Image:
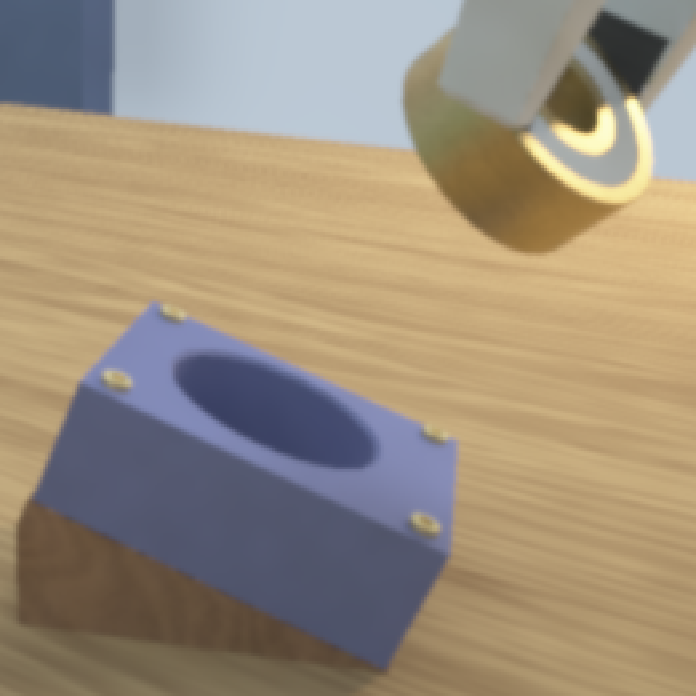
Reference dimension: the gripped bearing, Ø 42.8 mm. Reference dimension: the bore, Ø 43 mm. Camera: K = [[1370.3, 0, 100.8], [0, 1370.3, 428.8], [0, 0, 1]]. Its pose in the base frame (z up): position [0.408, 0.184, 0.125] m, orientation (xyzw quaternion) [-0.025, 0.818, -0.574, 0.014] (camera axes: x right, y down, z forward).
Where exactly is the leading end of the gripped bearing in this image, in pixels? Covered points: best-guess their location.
(491, 150)
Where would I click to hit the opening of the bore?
(276, 406)
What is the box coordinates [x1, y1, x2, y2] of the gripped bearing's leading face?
[402, 50, 574, 255]
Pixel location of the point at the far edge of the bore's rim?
(294, 375)
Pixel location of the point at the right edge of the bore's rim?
(376, 454)
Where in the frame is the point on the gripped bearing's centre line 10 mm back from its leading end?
(534, 119)
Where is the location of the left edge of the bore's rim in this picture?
(178, 359)
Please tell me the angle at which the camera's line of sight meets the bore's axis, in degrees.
70.0
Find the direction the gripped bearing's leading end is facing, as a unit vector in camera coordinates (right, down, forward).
[-0.53, 0.39, 0.75]
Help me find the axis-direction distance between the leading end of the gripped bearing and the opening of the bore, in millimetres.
60.1
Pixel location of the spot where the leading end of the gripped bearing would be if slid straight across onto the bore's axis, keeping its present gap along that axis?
(412, 119)
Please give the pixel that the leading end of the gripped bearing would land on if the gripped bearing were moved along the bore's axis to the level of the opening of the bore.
(348, 432)
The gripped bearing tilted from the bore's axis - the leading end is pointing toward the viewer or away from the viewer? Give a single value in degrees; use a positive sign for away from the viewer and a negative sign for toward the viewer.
26.0
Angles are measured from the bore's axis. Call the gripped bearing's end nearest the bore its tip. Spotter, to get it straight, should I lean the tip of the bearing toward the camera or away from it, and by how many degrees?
Toward the camera, 26.0°
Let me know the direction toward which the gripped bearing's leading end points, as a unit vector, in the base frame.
[0.56, -0.54, -0.63]
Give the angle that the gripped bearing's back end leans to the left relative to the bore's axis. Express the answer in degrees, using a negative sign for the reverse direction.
-23.6
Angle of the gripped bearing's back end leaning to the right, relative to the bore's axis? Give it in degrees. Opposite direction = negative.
23.6
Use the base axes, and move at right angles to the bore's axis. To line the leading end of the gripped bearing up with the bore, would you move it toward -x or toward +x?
+x
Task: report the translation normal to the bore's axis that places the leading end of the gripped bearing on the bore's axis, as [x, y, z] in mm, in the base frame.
[14.5, 0.8, 5.4]
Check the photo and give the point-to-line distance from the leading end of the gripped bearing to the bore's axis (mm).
15.5
